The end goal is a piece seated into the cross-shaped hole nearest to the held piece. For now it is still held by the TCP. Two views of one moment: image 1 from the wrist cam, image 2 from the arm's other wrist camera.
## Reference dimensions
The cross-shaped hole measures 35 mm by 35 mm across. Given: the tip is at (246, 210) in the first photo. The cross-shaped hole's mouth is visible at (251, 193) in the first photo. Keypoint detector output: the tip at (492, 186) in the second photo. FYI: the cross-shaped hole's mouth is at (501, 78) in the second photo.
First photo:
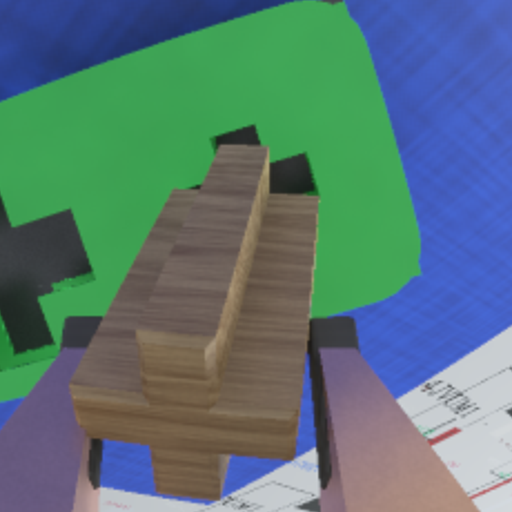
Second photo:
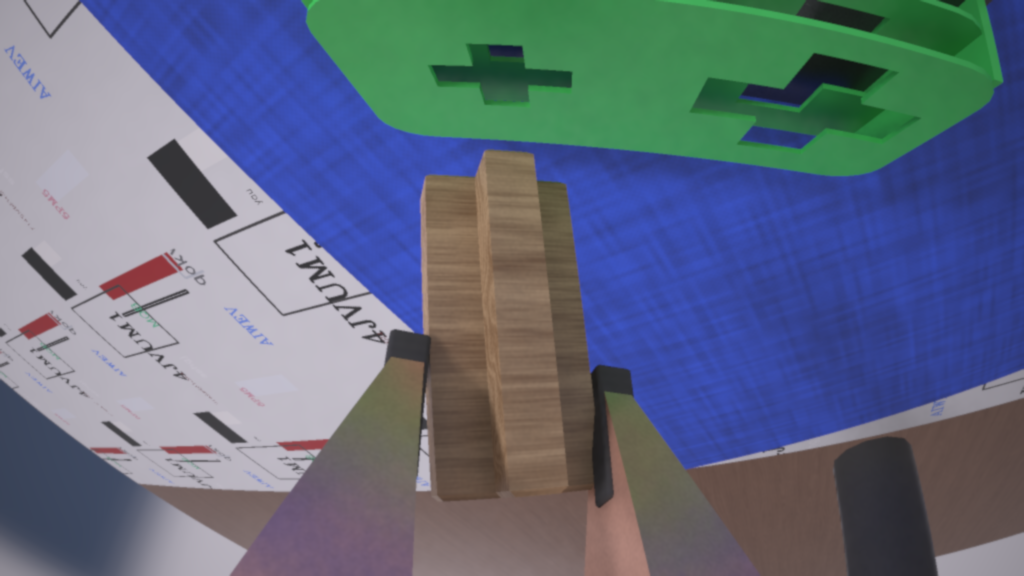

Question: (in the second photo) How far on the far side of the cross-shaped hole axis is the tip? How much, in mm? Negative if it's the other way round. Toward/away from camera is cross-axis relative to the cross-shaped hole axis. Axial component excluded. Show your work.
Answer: Tip at (492, 186), cross-shaped hole at (501, 78)
Gap along the axis ≈ 28.3 mm
Pushed straight in, it lands at (504, 78)
Its miss has a component of 0.3 px to the near side
Scale that way ≈ 1.71 px/mm
Offset = 0.3 / 1.71 = 0.2 mm
Answer: -0.2
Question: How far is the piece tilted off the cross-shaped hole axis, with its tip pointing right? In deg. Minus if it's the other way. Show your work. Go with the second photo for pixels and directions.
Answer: Tip at (492, 186)
50 mm back along its center line: (508, 400)
If it were straight, that would be at (470, 401)
The difference has a component of 35.7 px right
At about 4.62 px/mm, that's 35.7 / 4.62 = 7.7 mm
Its rear end leans asin(7.7 / 50) = 9° that way, so its tip points left
Answer: -9
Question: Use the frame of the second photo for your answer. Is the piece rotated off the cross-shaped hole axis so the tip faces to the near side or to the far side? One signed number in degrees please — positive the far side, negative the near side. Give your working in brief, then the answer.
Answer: If it were straight, the piece would be seen about 75° from end-on
It's seen about 60° from end-on
Its rear end leans 75 - 60 = 15° to the near side, so its tip points to the far side
Answer: 15
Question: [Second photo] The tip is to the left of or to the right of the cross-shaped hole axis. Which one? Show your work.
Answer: Tip at (492, 186), cross-shaped hole at (501, 78)
Gap along the axis ≈ 28.3 mm
Pushed straight in, it lands at (504, 78)
Its miss has a component of 3.4 px right
Scale that way ≈ 4.03 px/mm
Offset = 3.4 / 4.03 = 0.8 mm
Answer: Right
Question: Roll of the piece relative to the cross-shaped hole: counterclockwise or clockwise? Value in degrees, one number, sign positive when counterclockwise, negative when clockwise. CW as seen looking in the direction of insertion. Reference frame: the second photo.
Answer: -18
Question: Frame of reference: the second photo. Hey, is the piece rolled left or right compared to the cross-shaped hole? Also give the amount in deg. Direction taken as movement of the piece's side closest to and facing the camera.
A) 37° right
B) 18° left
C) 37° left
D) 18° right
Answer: D
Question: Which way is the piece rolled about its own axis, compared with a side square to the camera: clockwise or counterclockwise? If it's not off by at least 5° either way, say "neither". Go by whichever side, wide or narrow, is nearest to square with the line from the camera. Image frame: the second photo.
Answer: Clockwise
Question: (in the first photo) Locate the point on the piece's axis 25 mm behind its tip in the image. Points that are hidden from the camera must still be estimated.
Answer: (229, 267)
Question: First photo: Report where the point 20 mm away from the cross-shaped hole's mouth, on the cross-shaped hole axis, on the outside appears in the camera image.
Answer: (250, 204)
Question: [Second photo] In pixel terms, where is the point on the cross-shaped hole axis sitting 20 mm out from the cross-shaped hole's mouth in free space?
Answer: (492, 153)
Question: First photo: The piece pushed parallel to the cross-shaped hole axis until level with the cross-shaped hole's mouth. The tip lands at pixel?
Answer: (248, 194)
